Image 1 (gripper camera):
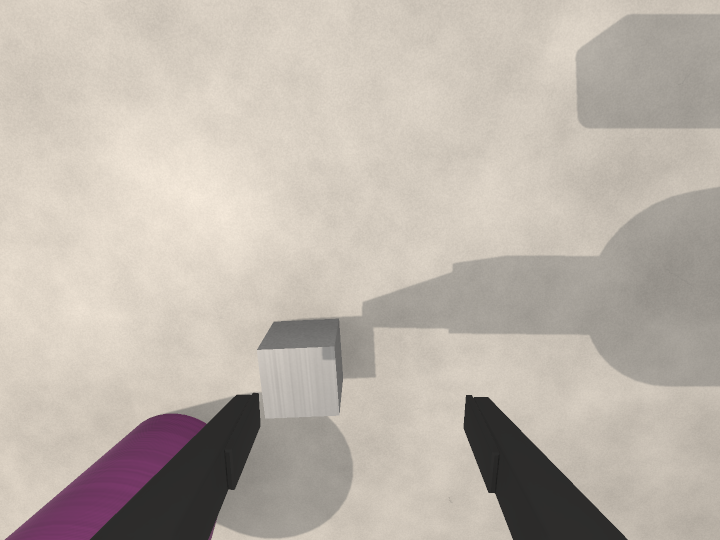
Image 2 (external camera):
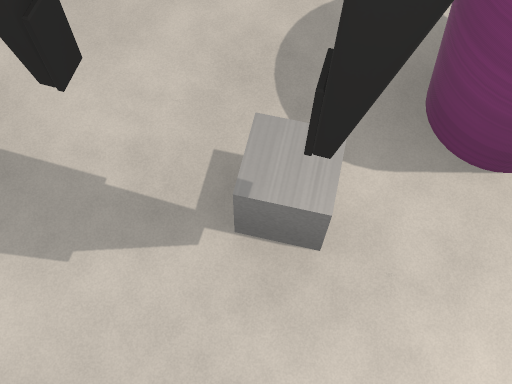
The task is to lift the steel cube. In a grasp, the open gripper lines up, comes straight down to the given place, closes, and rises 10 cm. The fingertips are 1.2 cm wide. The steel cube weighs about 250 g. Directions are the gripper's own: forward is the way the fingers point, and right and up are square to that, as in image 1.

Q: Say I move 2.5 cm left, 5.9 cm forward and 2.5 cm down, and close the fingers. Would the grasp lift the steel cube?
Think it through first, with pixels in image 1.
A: Open fingertips: [241, 382] and [376, 383]
Their height above the table: 1.4 cm
Way in: clear.
The fingers overlap it by 1.8 cm from their tips.
Width at the pads: 3.1 cm
Once gripped, the pads press on it head-on.
Weight: about 250 g
Center of mass: [304, 365], 1.2 cm horizontally from the middle of where it's gripped
The pads can hold that.
Answer: Yes.

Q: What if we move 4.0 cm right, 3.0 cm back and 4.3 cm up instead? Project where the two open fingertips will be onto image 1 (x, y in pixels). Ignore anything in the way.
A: [401, 313] and [702, 315]

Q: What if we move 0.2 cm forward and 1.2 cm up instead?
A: [259, 369] and [465, 371]

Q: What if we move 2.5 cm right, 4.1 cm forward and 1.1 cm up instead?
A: [345, 326] and [502, 328]

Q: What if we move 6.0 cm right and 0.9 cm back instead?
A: [463, 430] and [685, 432]
